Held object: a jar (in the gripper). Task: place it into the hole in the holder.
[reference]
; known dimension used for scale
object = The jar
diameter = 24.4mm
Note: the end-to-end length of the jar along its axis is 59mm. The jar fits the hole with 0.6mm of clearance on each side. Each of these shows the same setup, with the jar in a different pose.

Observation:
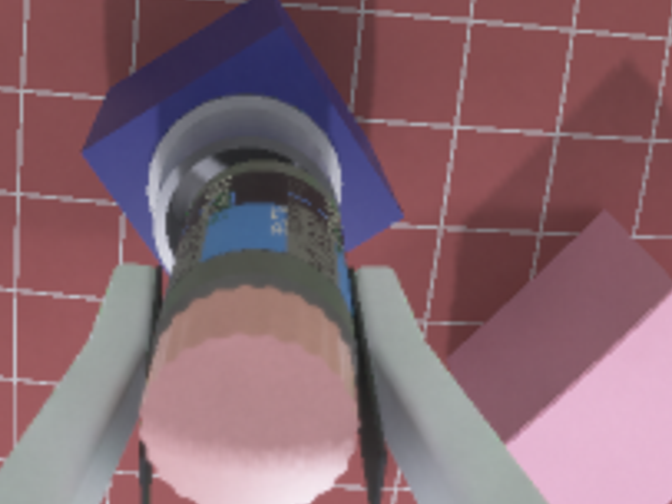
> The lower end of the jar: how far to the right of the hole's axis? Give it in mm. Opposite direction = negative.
3
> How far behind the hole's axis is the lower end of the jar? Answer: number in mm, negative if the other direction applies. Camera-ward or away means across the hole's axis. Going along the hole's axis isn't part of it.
1
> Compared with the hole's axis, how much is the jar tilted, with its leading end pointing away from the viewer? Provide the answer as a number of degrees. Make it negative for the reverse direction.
0
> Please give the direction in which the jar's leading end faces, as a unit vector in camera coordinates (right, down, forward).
[0.05, -0.18, 0.98]
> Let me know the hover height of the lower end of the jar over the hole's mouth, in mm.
1 mm

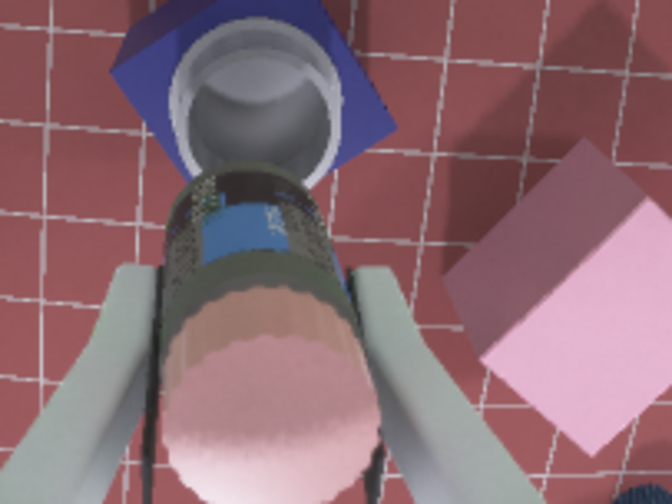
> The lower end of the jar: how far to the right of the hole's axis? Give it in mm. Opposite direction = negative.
-4
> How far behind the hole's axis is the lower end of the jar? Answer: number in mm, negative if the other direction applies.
8
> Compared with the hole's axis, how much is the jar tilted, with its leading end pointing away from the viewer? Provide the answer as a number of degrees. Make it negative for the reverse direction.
0
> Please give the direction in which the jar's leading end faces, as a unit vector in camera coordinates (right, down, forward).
[-0.05, -0.18, 0.98]
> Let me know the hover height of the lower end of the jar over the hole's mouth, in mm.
26 mm
